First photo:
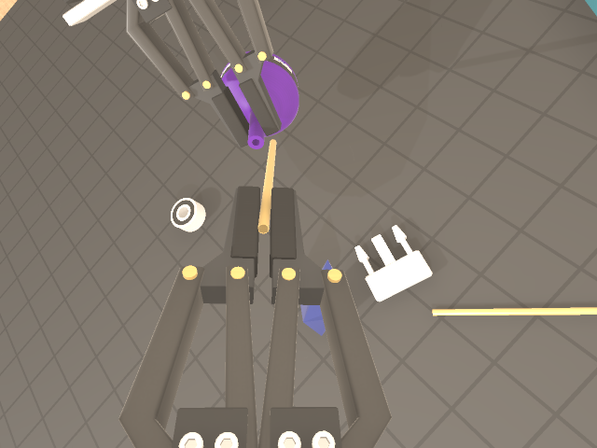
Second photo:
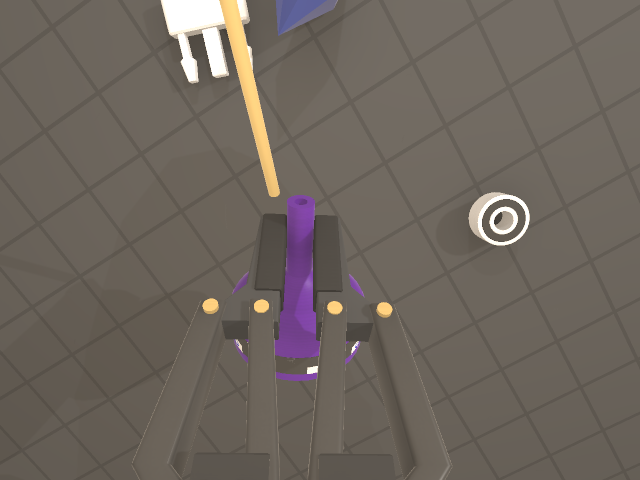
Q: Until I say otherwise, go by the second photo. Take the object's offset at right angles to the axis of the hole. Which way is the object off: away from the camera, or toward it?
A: away
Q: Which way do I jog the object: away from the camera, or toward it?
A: toward
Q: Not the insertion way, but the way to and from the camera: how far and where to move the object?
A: 5 mm closer to the camera
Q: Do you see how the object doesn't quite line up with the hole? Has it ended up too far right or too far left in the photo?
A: It's ended up too far left.
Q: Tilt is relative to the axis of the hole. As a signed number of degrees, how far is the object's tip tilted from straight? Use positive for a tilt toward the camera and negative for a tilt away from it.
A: -17.7°
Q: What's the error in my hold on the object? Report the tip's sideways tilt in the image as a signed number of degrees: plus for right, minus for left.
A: 8.4°
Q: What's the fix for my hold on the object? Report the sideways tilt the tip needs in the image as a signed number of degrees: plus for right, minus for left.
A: -8.4°
